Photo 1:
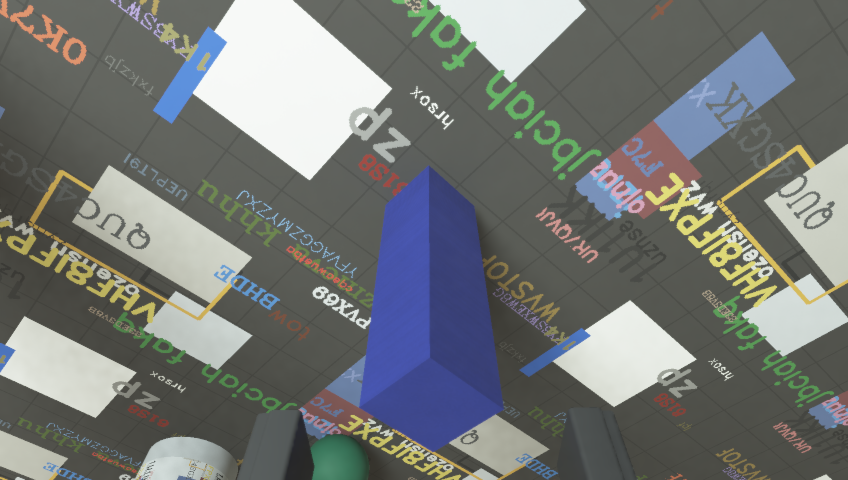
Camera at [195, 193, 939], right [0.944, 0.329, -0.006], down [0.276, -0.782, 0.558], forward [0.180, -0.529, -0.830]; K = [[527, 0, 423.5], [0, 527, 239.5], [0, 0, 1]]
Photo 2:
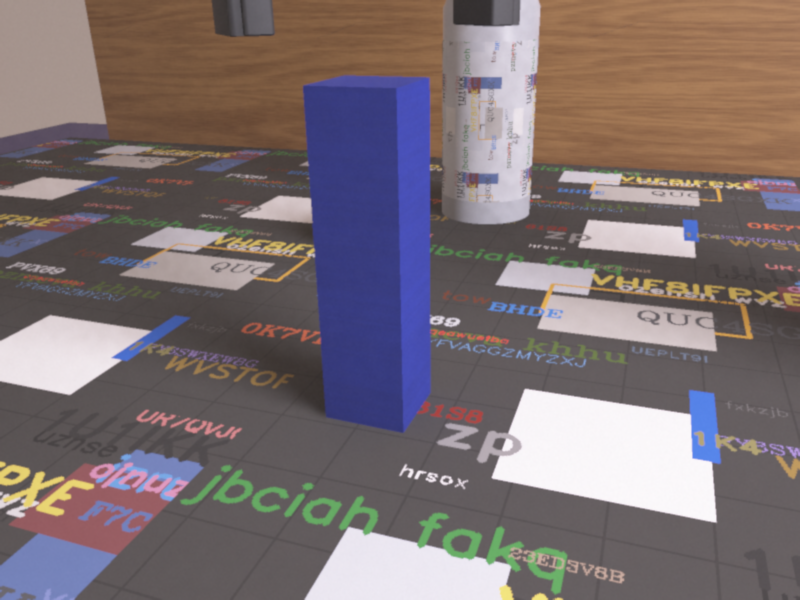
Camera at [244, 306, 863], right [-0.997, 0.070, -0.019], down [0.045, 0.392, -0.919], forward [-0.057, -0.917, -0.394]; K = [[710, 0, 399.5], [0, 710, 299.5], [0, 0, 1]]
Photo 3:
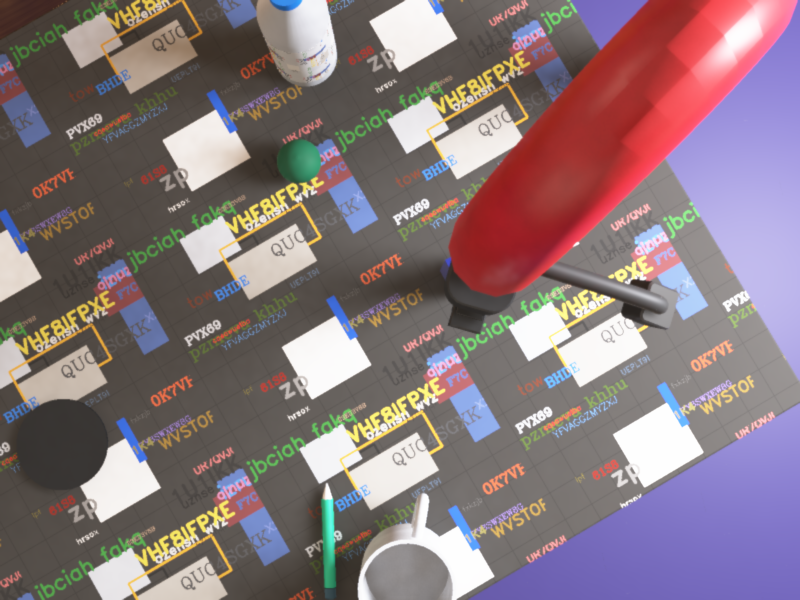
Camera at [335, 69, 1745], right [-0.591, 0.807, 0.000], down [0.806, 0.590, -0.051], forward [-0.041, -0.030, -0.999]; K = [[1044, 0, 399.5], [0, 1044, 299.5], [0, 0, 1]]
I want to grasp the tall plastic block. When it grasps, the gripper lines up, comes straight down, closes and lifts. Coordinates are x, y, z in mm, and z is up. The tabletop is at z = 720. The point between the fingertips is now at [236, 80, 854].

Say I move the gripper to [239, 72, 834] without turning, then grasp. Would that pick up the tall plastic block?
Yes.

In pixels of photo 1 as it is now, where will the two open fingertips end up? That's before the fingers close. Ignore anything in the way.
[325, 399] and [543, 397]

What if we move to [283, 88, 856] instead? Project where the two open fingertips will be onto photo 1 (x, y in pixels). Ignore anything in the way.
[484, 465] and [734, 463]

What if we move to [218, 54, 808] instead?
[265, 356] and [452, 355]
